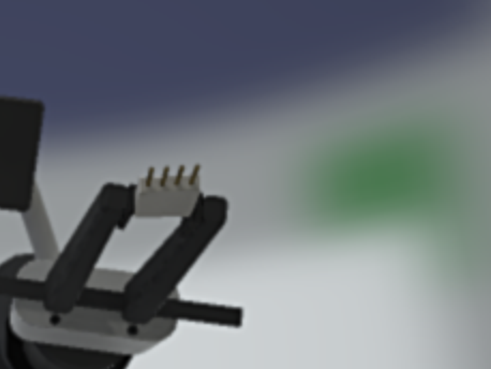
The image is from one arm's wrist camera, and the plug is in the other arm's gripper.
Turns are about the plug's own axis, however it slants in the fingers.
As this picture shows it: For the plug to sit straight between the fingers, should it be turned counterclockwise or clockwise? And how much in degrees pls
7° clockwise
